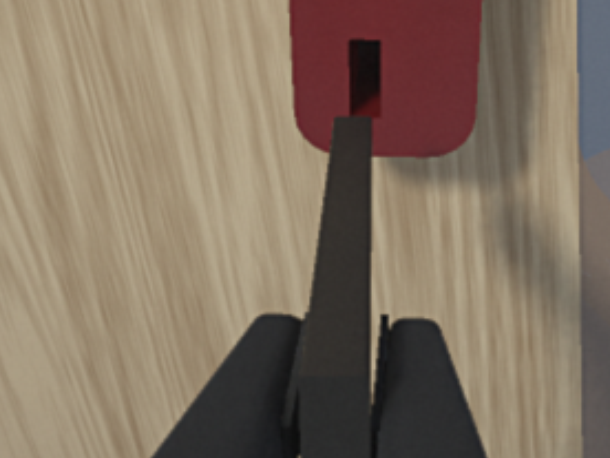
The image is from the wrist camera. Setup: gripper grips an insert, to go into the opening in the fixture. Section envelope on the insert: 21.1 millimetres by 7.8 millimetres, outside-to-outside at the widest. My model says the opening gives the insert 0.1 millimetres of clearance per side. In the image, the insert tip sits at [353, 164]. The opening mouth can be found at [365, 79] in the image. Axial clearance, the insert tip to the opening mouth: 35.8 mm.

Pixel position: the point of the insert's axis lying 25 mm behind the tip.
[349, 221]
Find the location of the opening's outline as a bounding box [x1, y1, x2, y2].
[348, 38, 381, 118]
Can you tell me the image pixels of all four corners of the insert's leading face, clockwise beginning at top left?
[333, 116], [372, 116], [372, 210], [334, 210]
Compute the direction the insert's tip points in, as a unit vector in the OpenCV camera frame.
[-0.06, -0.30, 0.95]
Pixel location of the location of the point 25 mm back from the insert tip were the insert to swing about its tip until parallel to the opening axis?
[341, 235]
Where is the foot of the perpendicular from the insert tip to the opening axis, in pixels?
[352, 152]
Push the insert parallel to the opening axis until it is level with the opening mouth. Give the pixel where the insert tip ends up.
[365, 90]
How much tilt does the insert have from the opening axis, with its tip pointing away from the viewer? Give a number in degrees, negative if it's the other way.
7
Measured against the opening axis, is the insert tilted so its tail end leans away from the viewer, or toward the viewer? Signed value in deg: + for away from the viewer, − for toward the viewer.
-7
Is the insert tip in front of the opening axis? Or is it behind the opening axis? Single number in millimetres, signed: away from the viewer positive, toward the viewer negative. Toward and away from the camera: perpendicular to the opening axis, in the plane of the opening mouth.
2.8
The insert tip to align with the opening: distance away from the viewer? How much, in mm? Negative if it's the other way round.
-2.8
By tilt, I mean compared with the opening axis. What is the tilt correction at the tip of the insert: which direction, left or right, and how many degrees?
Right, 2°
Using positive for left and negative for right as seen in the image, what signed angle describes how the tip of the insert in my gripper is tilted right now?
2°
